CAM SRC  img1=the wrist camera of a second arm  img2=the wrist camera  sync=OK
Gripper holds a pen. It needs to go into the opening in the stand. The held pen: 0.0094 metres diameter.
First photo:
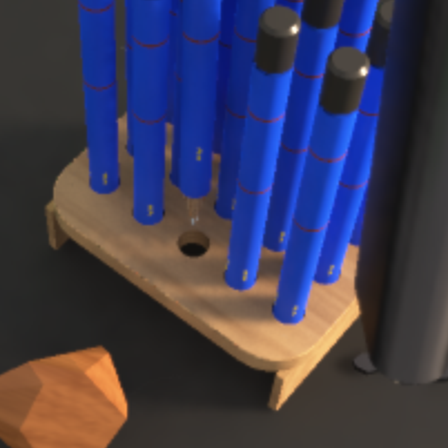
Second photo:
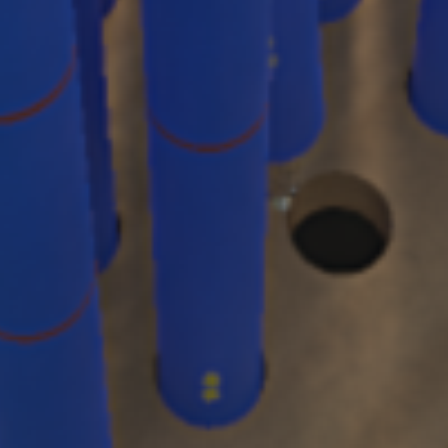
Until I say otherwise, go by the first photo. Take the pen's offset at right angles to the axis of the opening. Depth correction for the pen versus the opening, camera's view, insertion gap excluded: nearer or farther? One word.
nearer
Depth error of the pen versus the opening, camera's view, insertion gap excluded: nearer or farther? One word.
farther
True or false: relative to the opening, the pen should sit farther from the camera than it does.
False
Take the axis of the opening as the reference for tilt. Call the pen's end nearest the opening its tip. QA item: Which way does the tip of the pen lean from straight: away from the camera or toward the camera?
The tip leans 4° toward the camera.
